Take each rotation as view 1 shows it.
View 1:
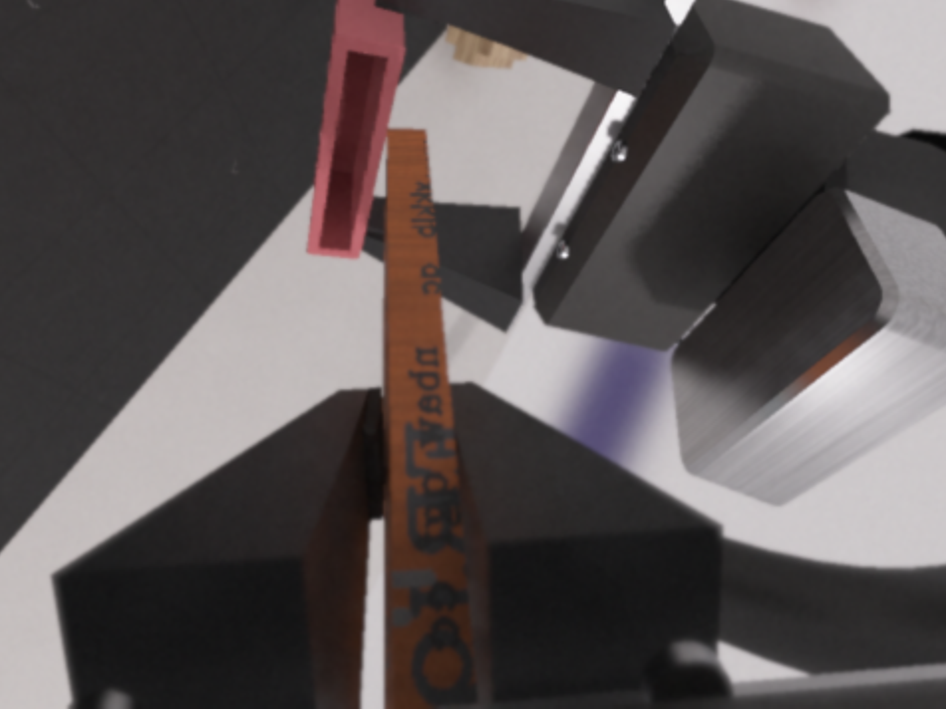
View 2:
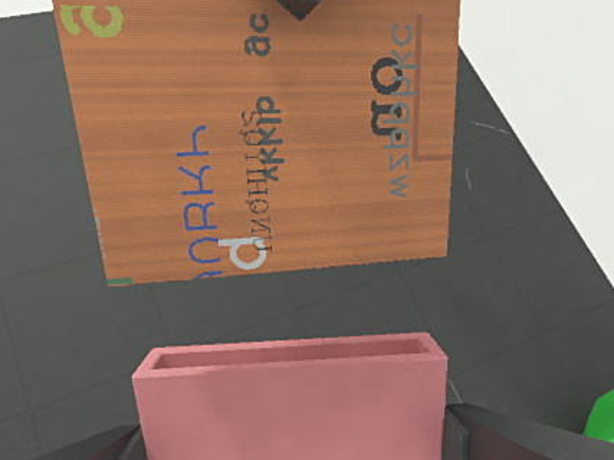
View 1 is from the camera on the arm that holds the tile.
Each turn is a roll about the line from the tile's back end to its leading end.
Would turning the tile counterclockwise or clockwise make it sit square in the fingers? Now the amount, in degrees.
Counterclockwise, 5°
